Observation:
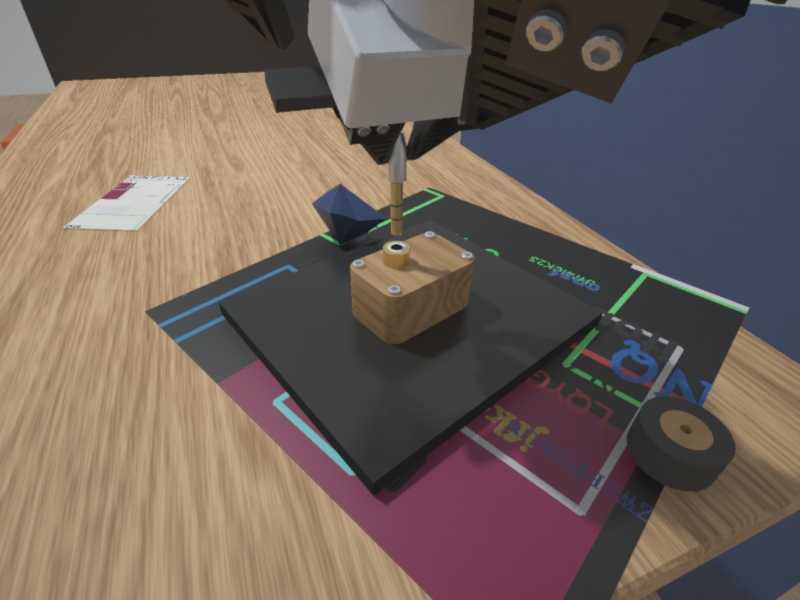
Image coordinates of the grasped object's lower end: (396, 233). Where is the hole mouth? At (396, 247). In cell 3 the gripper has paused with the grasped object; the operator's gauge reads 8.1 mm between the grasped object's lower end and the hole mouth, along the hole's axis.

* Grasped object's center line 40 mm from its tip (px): (396, 159)
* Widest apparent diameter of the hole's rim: 13 px
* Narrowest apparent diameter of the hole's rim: 7 px
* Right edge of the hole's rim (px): (403, 247)
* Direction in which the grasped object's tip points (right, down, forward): [0.00, 0.82, 0.58]
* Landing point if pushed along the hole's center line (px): (396, 246)
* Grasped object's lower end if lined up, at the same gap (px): (397, 234)
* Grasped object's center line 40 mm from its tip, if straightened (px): (398, 160)

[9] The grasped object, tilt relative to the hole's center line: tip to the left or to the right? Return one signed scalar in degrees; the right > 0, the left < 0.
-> +1

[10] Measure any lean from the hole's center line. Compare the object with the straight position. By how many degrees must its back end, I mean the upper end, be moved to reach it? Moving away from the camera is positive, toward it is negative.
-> -2°

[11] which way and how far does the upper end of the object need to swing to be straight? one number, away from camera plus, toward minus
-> -2°

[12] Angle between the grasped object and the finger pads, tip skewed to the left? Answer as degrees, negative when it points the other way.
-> 0
